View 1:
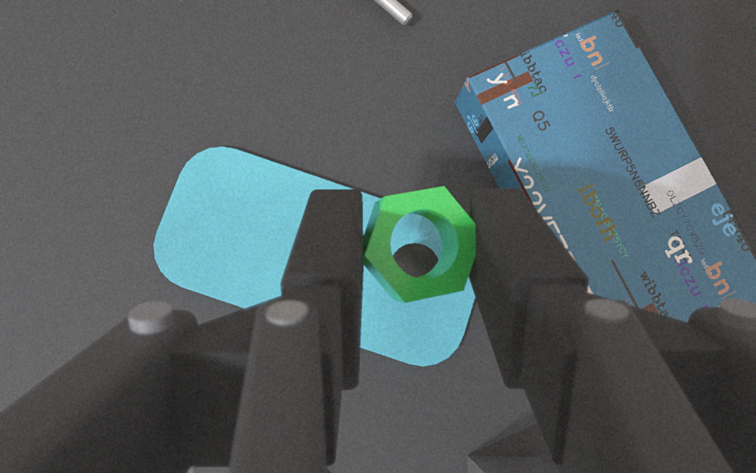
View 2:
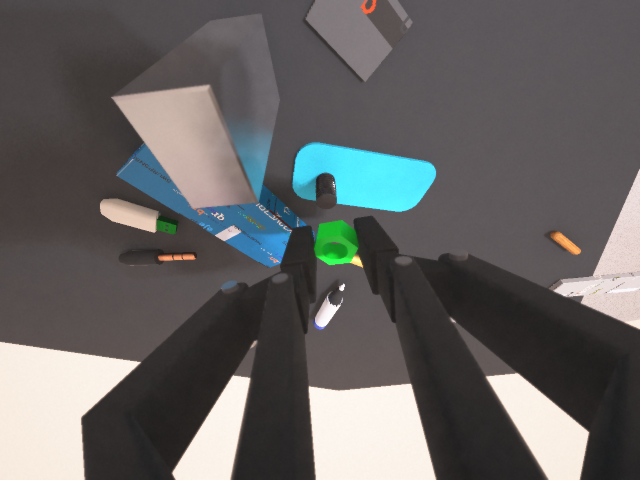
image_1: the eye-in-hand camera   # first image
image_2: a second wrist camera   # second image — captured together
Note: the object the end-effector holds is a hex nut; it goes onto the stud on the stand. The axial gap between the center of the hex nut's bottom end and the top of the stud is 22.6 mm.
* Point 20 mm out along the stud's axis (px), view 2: (328, 229)
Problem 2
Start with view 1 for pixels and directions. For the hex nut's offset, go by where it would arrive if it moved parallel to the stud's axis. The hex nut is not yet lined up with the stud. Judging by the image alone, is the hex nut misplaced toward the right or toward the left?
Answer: Toward the left
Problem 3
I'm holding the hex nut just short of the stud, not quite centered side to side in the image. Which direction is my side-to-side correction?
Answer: Rightward.
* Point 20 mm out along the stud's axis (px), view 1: (428, 257)
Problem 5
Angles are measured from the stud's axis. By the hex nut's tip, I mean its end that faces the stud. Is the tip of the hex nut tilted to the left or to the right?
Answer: The tip is tilted to the left.
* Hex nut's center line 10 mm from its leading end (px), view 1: (424, 244)
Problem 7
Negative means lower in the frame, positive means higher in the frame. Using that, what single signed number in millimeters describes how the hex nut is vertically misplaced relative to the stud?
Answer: +2.0 mm
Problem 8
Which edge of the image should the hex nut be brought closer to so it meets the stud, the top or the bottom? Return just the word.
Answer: bottom
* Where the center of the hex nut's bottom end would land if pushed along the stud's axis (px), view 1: (399, 258)
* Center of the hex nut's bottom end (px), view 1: (411, 245)
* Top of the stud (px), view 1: (415, 267)
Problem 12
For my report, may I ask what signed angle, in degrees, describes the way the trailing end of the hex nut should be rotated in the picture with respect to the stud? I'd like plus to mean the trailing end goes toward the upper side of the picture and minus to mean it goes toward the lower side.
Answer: +6°
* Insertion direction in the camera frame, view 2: [-0.02, -0.79, 0.62]
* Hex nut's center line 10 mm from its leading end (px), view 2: (334, 250)
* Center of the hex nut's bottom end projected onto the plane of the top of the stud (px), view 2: (333, 204)
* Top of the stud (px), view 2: (326, 202)
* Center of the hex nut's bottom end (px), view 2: (336, 235)
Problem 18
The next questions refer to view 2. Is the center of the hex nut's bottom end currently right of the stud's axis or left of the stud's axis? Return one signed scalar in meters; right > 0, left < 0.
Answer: +0.0038
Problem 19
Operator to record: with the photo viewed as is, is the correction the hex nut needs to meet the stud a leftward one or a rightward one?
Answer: Leftward
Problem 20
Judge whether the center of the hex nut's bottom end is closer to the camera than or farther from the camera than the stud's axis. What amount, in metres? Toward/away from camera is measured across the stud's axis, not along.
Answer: Farther, 0.0018 m
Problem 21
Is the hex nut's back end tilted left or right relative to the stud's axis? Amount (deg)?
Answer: Left, 7°
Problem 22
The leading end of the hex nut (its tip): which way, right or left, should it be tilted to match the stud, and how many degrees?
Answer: Left, 7°
